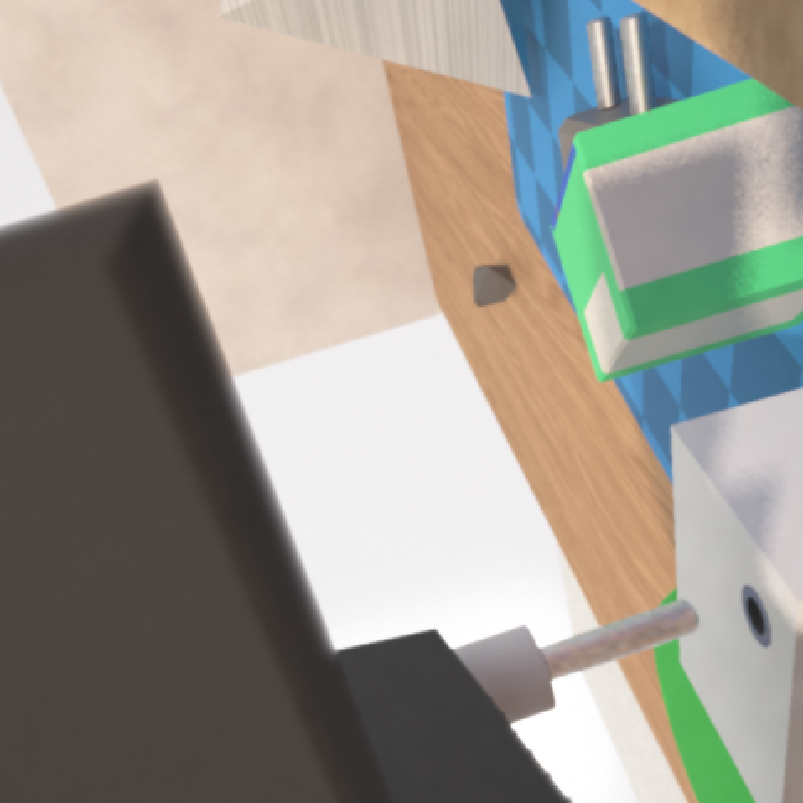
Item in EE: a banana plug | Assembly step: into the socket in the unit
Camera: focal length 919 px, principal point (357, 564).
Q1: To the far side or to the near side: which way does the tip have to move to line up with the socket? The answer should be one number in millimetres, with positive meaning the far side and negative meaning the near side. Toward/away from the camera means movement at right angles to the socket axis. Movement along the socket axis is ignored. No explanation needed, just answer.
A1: -2

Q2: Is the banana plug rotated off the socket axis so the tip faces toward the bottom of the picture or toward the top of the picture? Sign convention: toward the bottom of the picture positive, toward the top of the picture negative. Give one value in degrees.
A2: -4

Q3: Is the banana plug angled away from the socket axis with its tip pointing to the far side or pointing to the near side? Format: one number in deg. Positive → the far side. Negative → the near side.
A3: 4

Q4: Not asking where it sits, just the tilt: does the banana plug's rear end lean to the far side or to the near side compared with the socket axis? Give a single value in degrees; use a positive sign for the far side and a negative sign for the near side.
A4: -4
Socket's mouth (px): (756, 616)
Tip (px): (693, 614)
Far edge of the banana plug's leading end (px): (689, 615)
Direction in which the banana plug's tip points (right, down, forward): [0.95, -0.32, 0.00]
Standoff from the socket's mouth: 6 mm
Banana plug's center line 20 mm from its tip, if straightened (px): (517, 662)
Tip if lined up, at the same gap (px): (702, 630)
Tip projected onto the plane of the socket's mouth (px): (745, 600)
